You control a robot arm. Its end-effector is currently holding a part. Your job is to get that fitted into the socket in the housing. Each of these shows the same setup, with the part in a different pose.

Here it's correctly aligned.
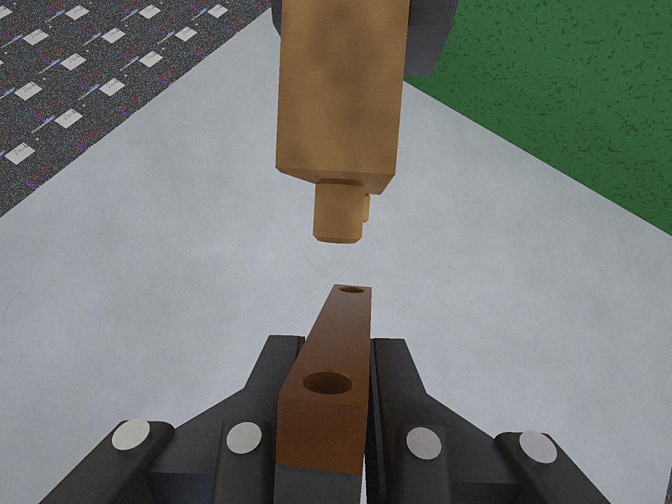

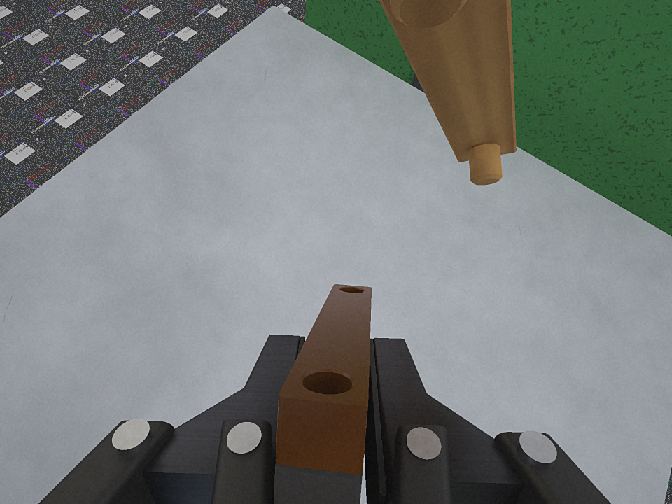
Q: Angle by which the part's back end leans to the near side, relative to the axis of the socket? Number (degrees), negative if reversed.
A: -13.4
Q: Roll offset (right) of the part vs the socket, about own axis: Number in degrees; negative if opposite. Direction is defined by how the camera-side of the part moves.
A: -20.4

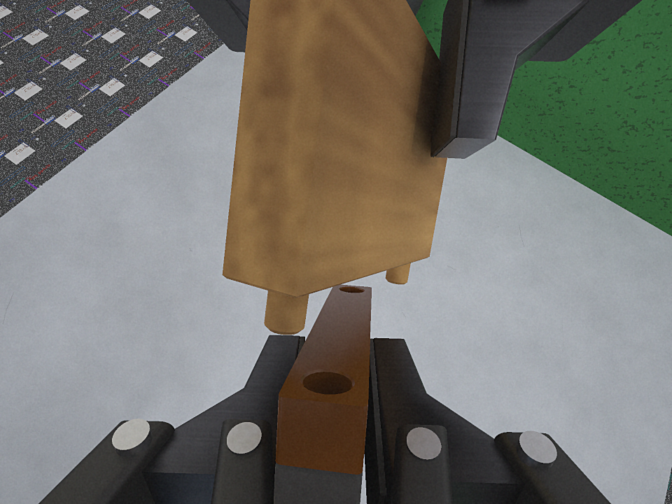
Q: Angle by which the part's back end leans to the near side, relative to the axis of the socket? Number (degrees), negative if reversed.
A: 0.4
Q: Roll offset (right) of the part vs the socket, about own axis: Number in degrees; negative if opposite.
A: -21.7
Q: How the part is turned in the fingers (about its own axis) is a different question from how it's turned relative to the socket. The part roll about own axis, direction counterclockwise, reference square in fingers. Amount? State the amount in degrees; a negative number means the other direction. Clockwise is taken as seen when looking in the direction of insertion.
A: -21.7

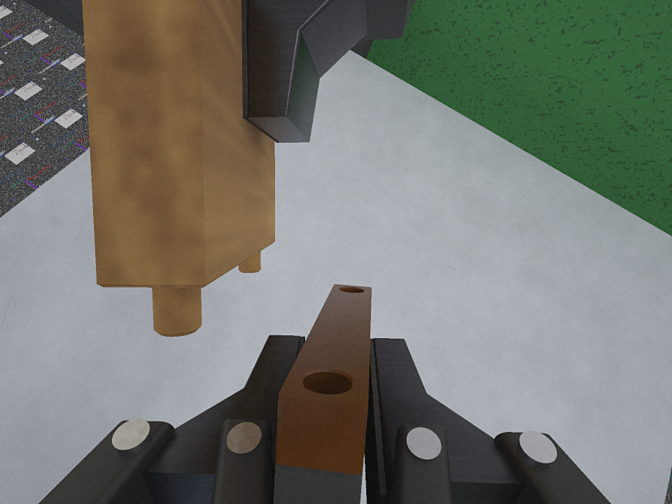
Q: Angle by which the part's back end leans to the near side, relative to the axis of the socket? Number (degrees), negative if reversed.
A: -2.1
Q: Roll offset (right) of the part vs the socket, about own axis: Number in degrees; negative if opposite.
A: 8.1
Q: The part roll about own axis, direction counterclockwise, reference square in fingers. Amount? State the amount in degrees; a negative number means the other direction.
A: 8.1

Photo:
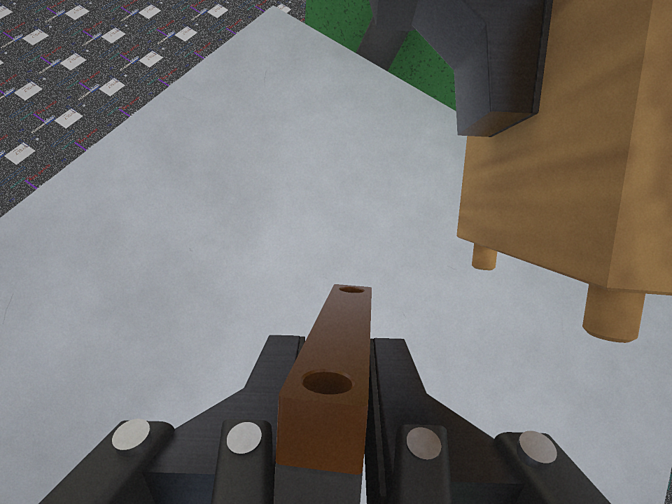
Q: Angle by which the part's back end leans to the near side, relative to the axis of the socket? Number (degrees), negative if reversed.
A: 0.0
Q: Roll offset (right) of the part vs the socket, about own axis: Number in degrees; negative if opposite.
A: 1.9
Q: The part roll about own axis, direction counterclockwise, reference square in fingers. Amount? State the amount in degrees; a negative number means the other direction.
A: 0.0

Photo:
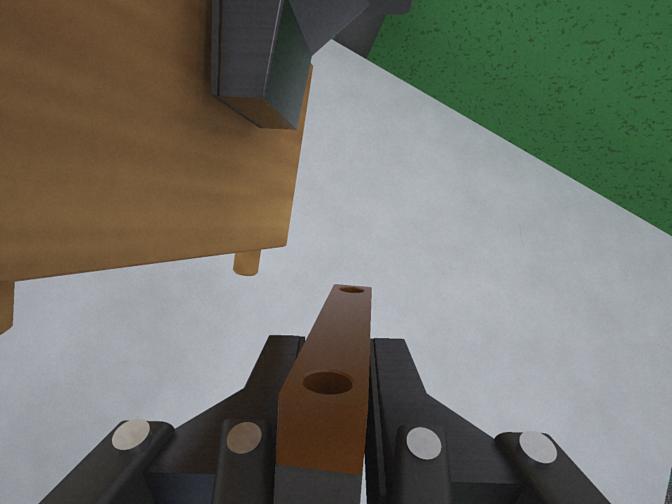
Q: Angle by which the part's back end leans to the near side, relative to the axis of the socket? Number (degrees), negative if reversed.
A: 2.1
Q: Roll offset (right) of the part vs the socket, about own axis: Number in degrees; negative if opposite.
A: -15.9
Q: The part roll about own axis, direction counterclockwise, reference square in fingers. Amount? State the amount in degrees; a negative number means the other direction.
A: -15.9

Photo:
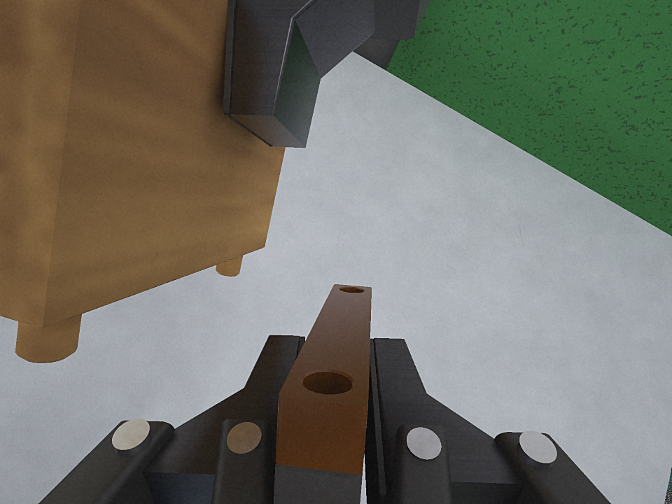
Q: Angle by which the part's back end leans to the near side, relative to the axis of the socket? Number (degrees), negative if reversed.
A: 3.5
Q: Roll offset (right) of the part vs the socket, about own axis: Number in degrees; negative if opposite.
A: -2.0
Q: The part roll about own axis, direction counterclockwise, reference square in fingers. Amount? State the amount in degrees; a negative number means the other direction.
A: 0.0

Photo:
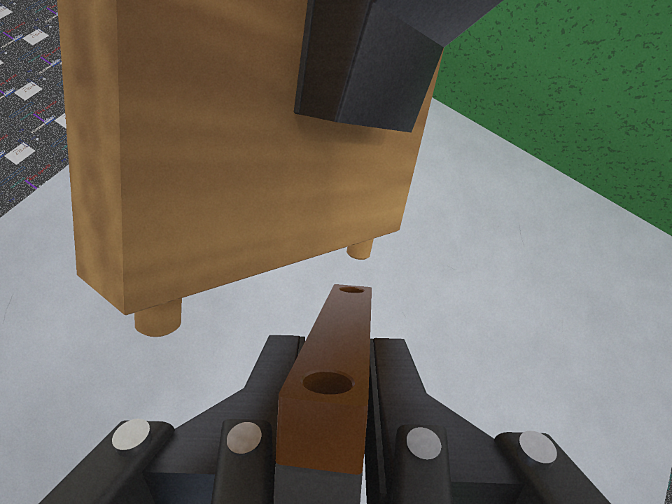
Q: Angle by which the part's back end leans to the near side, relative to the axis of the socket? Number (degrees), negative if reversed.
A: 13.3
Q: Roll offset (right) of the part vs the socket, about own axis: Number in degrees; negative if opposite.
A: -29.5
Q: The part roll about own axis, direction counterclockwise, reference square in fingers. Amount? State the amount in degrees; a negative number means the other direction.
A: 0.0
